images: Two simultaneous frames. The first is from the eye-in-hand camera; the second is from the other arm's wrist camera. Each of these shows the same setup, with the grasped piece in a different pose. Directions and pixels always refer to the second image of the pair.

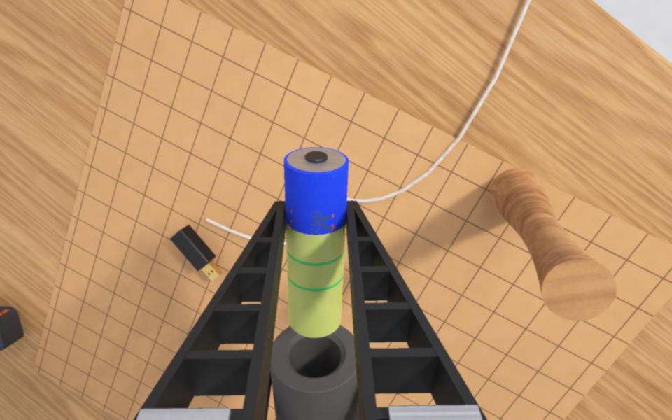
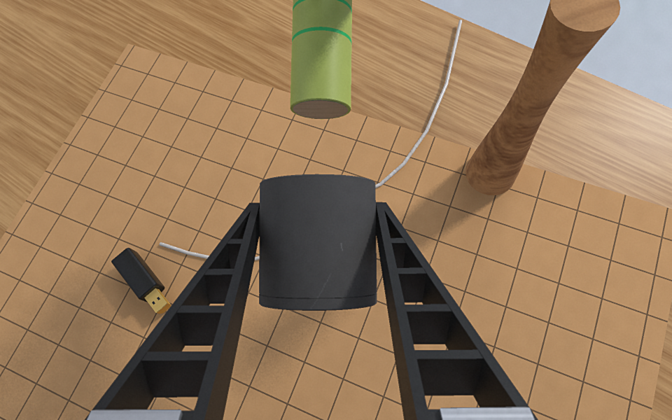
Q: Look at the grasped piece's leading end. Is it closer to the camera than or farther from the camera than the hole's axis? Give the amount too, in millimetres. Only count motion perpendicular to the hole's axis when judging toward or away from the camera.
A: Closer, 4.0 mm

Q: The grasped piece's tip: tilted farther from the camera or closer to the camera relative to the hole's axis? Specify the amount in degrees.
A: Closer, 2°

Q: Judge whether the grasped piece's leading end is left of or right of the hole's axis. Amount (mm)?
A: Right, 1.0 mm

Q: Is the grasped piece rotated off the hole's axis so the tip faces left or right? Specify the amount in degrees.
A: Left, 1°

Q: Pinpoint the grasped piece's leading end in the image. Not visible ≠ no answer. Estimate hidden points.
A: [320, 110]

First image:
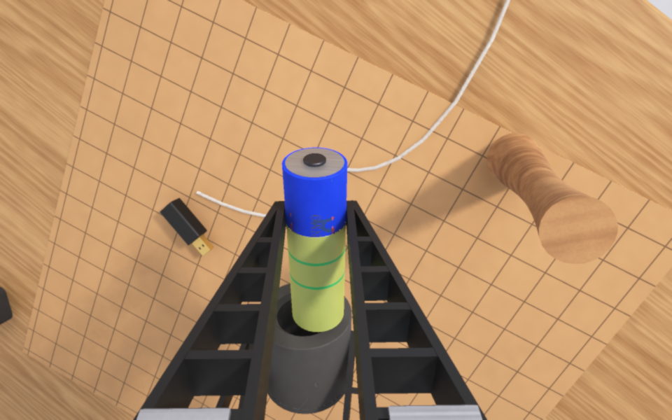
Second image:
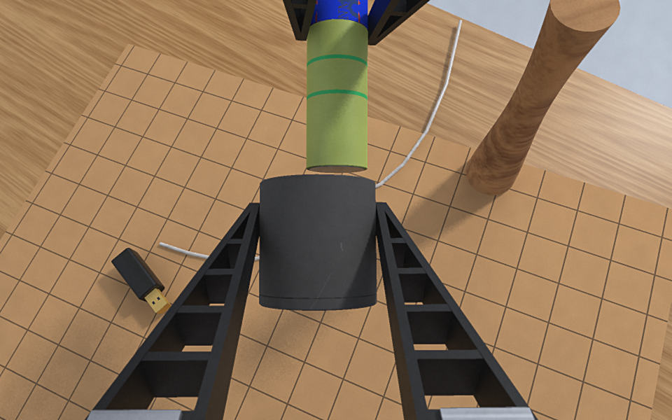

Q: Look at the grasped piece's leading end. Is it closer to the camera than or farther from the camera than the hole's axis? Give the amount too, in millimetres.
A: Closer, 3.4 mm

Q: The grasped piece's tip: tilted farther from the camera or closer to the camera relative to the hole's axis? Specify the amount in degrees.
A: Farther, 3°

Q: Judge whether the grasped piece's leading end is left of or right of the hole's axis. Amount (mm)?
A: Right, 6.6 mm

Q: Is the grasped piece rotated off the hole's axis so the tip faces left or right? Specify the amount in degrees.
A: Left, 1°

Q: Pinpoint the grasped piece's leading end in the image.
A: [336, 169]

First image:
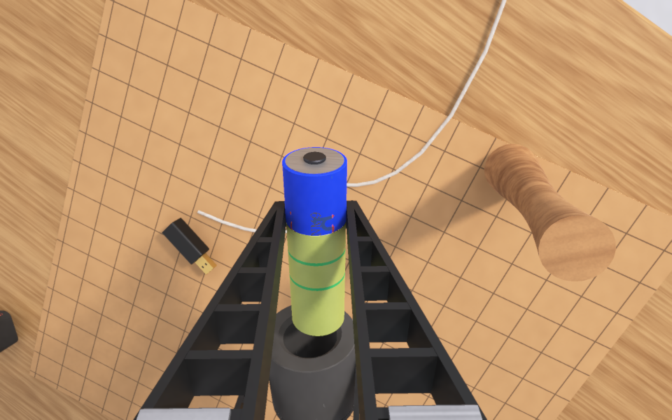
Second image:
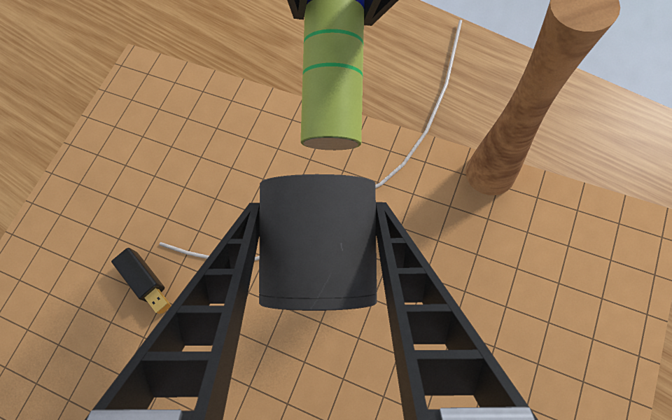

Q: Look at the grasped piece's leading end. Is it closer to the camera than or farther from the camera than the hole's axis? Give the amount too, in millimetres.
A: Closer, 3.1 mm

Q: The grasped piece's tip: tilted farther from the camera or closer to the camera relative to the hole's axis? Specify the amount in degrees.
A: 0°

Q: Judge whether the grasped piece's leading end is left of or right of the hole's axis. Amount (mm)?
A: Right, 4.6 mm

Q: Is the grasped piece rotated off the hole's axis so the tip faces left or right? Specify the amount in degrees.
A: Left, 2°

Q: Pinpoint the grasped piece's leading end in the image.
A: [330, 144]

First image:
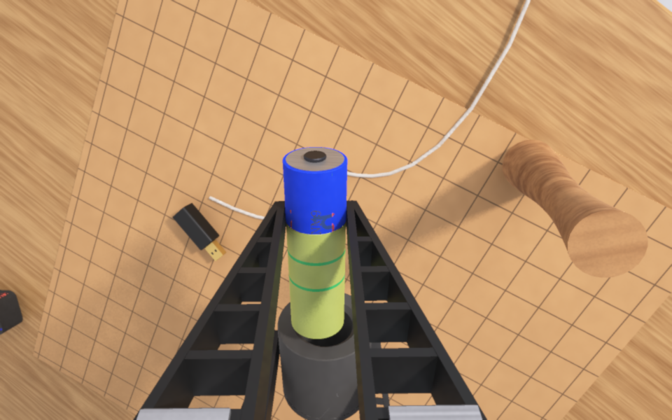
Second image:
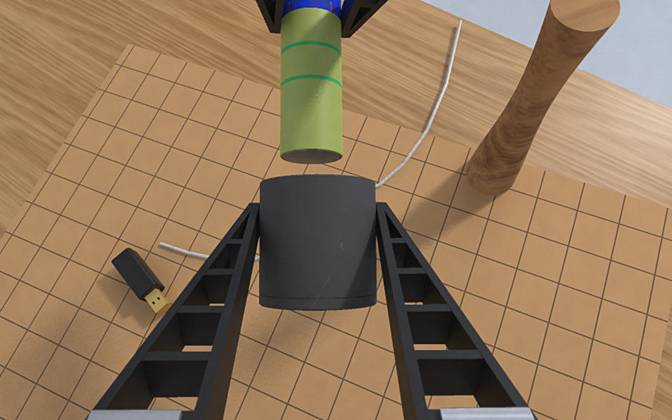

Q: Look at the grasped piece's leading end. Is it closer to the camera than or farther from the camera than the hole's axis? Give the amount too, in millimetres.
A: Closer, 6.8 mm

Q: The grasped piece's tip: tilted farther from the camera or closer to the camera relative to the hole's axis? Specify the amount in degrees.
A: Closer, 2°

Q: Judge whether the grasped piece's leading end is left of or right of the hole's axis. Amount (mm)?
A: Left, 2.2 mm

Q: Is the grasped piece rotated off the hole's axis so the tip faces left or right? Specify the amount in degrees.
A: 0°

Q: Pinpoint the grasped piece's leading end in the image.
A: [311, 157]

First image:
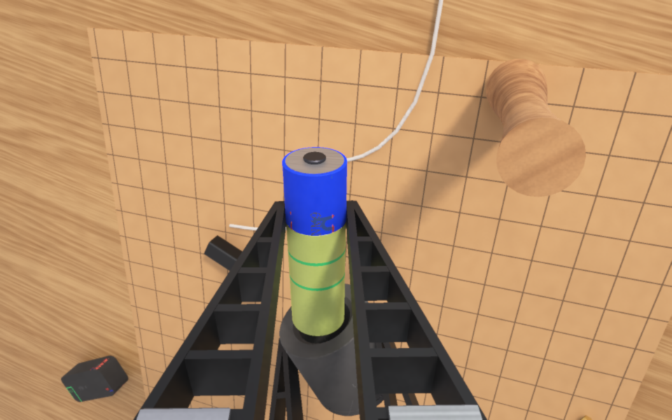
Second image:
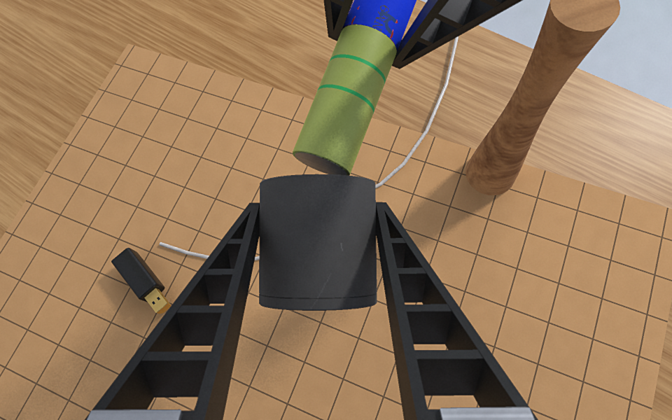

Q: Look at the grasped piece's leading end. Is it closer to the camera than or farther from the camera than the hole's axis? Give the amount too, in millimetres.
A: Closer, 4.5 mm

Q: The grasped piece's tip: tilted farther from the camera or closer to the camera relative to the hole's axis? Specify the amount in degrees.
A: Closer, 4°

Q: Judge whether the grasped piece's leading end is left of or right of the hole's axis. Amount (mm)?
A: Right, 1.0 mm

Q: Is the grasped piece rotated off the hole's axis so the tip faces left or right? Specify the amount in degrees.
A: Left, 21°

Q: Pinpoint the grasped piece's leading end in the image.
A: [320, 165]

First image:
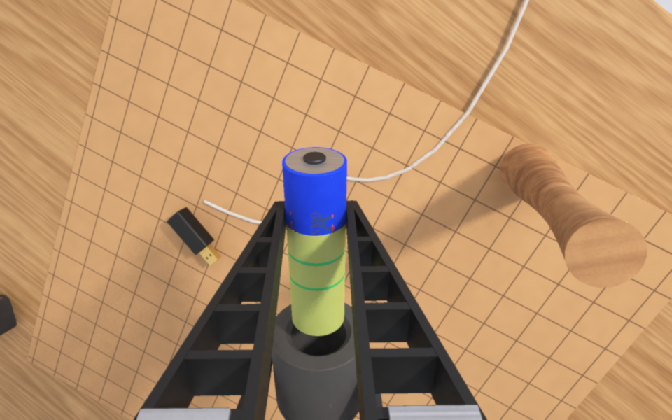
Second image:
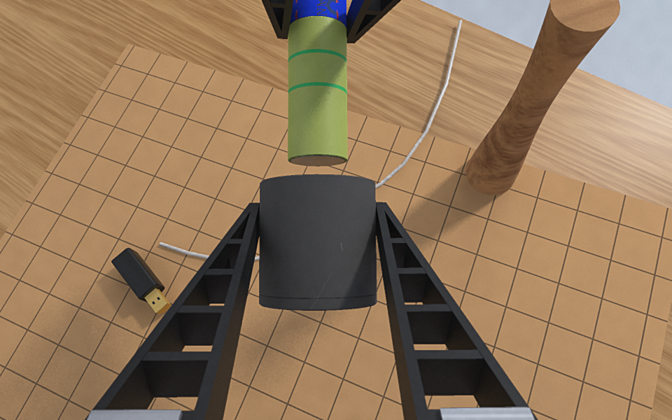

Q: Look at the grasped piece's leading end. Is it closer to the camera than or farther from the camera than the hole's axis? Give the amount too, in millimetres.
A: 0.0 mm

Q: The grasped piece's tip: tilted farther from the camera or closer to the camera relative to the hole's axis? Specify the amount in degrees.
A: 0°

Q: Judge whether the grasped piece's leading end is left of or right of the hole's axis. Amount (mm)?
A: 0.0 mm

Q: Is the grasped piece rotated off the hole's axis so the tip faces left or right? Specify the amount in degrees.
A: 0°

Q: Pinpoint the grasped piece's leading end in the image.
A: [317, 161]
